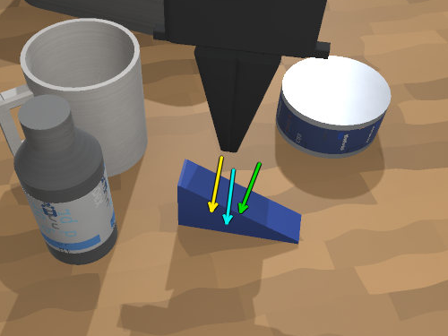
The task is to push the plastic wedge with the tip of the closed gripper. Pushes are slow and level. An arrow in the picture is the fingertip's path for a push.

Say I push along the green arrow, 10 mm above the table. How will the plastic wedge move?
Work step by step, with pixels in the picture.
The push goes from (259, 163) to (240, 211).
In the picture, it goes mostly down.
The center of mass is at (223, 205). Projected to the push's height, it's at (223, 210).
The push's line passes right of the center of mass.
Pushing down, right of the center of mass, turns it clockwise.
Answer: It slides, and turns clockwise by about 20° (seen from above).
